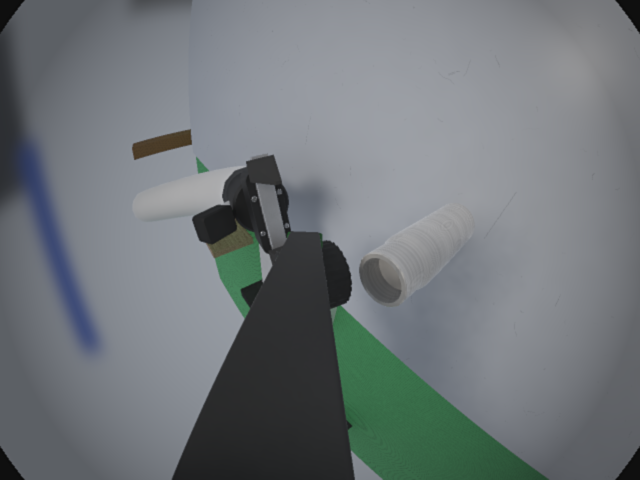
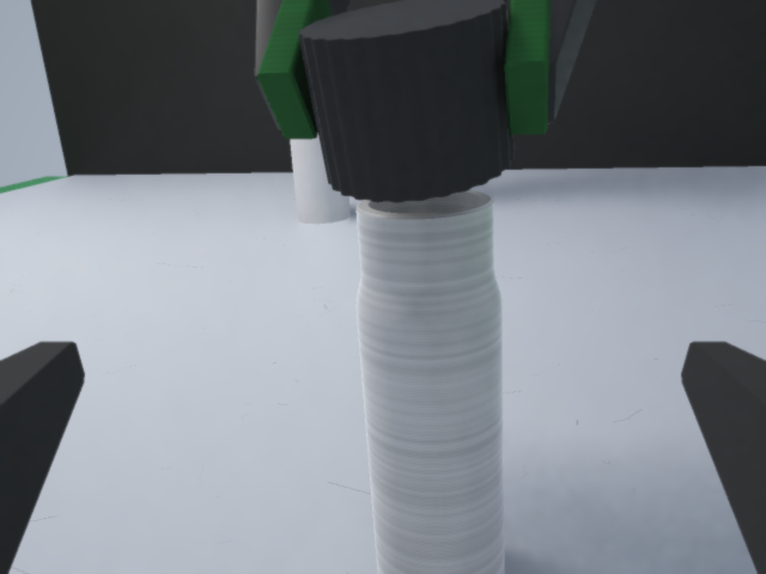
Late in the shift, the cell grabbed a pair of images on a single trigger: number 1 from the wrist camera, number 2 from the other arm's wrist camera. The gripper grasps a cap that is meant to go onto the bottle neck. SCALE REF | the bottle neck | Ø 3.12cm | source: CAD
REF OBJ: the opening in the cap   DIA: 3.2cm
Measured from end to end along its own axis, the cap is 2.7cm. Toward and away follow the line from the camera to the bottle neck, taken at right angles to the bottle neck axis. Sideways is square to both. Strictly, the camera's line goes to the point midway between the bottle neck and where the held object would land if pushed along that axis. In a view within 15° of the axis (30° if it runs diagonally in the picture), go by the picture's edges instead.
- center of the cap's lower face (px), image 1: (333, 272)
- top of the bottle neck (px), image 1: (380, 281)
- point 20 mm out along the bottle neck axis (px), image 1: (353, 300)
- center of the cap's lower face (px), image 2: (419, 164)
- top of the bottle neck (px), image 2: (424, 200)
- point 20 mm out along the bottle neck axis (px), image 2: (420, 110)
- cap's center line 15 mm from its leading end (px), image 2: (409, 85)
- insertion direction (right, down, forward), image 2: [0.06, 0.95, 0.32]
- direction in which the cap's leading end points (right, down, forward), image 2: [0.15, 0.86, 0.49]
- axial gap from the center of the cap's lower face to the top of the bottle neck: 11.8 mm
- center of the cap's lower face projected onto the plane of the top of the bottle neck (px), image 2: (422, 224)
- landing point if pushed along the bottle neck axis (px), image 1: (348, 264)
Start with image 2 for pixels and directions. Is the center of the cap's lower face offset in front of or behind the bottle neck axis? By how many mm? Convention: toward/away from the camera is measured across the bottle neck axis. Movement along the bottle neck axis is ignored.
22.9 mm in front
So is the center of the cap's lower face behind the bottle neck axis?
no
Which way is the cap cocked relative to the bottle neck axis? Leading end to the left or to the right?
right
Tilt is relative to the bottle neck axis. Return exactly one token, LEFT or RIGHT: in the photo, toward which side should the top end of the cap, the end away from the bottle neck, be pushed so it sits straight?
RIGHT
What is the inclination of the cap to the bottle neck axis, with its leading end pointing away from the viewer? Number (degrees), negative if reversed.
+11
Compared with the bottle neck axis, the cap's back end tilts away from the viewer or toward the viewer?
toward
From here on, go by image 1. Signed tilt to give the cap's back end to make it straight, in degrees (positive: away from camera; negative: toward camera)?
-5°
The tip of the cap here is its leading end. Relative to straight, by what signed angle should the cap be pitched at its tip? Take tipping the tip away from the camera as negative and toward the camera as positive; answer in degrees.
-5°
